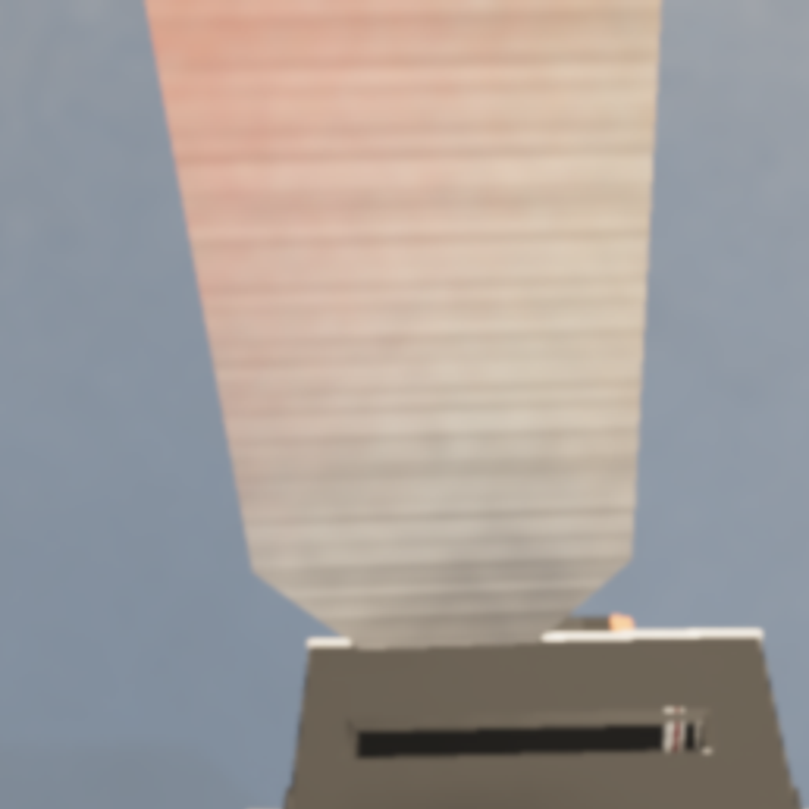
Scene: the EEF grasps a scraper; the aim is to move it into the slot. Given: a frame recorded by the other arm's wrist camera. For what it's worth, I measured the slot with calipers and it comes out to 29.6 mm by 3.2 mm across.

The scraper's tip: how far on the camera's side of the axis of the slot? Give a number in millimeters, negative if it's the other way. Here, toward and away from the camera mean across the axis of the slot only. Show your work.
Tip at (448, 642), slot at (529, 733)
Gap along the axis ≈ 11.2 mm
Pushed straight in, it lands at (455, 741)
Its miss has a component of 5.5 px towards the camera
Scale that way ≈ 8.47 px/mm
Offset = 5.5 / 8.47 = 0.6 mm
Answer: 0.6
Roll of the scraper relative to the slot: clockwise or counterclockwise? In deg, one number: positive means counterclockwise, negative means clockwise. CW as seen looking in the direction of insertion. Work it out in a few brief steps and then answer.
Across its tip, its midline runs from (359, 645) to (537, 639)
Matched to the slot, that would run from (359, 644) to (537, 640)
So it's rolled about 1° counterclockwise
Answer: 1
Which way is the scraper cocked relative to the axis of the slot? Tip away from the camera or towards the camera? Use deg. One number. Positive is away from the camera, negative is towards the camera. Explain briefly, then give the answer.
If it were straight, the scraper would be seen about 48° from end-on
It's seen about 51° from end-on
Its tail end leans 51 - 48 = 3° away from the camera, so its tip points towards the camera
Answer: -3
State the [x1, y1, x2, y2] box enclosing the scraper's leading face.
[359, 636, 537, 649]
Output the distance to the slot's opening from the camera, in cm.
11.4 cm
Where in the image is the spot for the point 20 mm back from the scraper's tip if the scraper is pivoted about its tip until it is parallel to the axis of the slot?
(433, 421)
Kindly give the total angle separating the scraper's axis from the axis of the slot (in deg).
2
